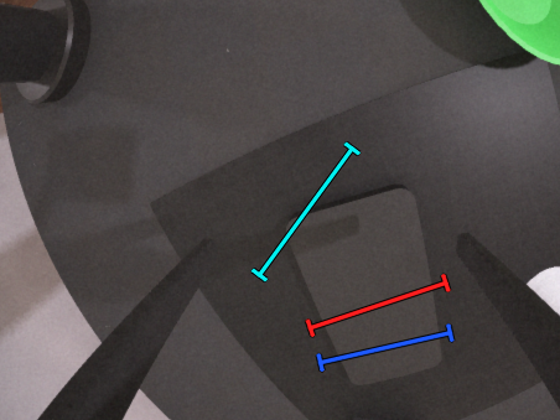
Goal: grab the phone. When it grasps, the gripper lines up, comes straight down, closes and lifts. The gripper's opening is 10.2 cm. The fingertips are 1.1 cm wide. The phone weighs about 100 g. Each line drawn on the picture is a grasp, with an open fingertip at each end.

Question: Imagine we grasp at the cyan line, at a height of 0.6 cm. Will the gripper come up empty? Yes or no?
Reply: Yes
